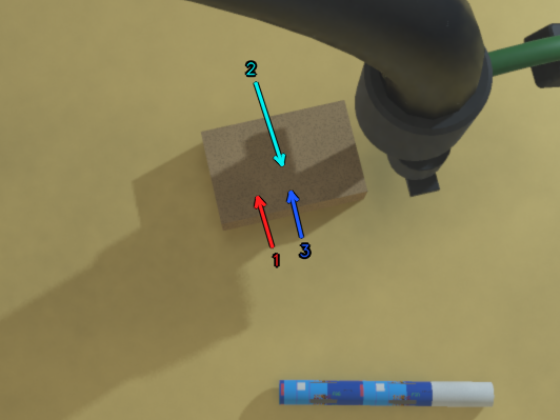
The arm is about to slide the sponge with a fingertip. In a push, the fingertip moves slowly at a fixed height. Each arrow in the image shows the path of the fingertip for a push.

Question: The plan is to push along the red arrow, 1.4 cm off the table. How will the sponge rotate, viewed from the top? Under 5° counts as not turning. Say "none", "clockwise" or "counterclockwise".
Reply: clockwise
